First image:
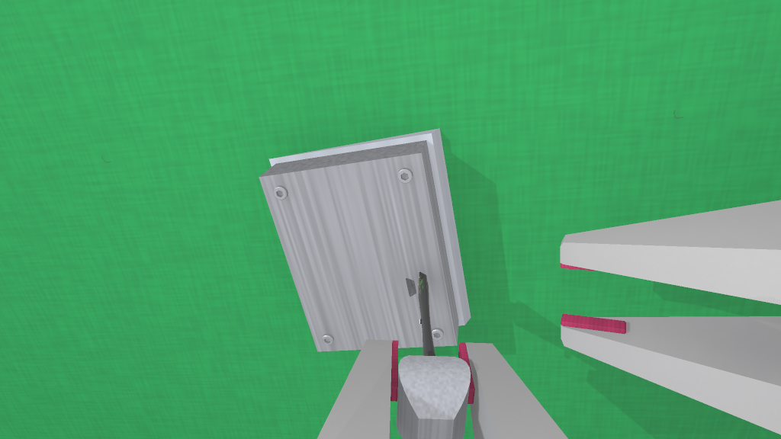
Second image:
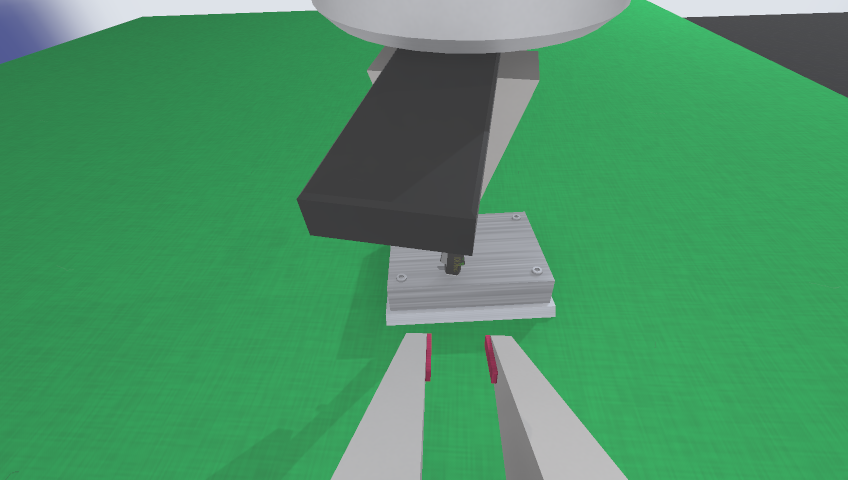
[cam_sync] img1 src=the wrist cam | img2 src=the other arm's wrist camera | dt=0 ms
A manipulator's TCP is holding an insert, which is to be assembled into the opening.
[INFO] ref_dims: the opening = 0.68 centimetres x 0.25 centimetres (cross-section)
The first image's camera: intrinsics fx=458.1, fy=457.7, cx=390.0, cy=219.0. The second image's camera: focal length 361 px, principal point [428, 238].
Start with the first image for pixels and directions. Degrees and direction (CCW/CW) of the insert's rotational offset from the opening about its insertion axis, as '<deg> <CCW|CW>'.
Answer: 13 CW

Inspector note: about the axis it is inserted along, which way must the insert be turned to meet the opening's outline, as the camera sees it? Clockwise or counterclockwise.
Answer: counterclockwise

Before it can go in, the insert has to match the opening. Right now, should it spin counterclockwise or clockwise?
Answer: counterclockwise

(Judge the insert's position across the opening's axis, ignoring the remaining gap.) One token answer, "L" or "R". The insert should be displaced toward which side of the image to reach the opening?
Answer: L

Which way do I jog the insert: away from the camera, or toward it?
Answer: away

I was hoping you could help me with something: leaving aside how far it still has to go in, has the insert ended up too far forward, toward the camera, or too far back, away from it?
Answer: forward

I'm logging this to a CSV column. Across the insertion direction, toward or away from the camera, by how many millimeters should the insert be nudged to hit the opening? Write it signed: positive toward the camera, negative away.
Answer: -4

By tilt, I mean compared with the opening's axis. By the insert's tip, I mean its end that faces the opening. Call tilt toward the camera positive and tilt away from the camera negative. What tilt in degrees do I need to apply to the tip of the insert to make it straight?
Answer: +4°

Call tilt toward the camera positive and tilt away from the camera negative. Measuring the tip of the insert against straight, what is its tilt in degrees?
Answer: -4°

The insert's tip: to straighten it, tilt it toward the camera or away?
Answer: Toward, by 4°.

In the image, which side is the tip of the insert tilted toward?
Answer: Left

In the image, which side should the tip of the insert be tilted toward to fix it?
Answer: Right
